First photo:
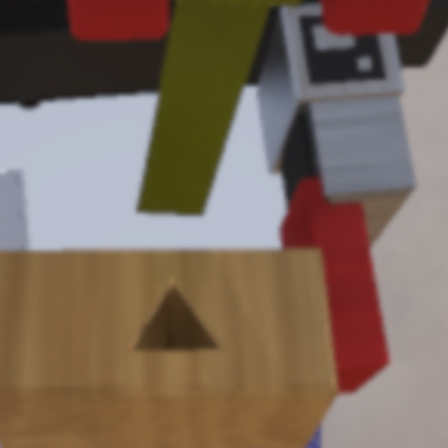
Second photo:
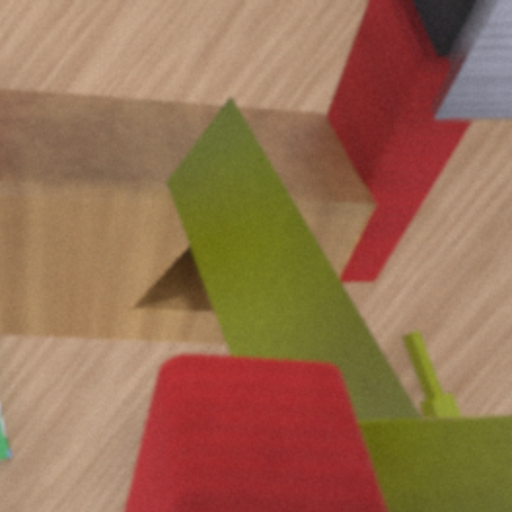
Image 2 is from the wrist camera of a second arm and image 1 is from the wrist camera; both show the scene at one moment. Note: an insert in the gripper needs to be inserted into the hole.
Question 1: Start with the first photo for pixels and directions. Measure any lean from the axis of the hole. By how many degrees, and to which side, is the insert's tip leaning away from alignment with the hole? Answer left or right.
5 degrees, left
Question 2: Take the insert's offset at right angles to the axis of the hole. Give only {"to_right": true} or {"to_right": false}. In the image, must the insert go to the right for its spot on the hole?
{"to_right": true}
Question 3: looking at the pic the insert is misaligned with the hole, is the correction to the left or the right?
to the right
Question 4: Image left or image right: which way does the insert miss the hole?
Image left
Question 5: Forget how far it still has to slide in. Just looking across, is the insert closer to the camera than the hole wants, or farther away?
farther away
